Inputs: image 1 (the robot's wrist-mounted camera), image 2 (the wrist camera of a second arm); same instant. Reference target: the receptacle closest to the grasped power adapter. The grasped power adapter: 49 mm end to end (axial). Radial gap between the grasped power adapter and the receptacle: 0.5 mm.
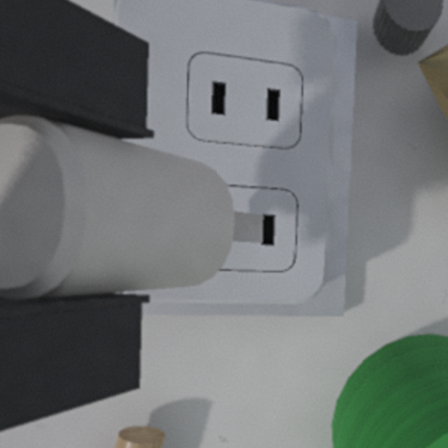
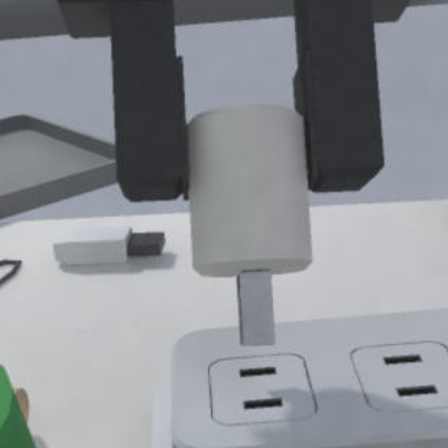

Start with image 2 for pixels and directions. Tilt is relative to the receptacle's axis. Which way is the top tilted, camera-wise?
Away from the camera.
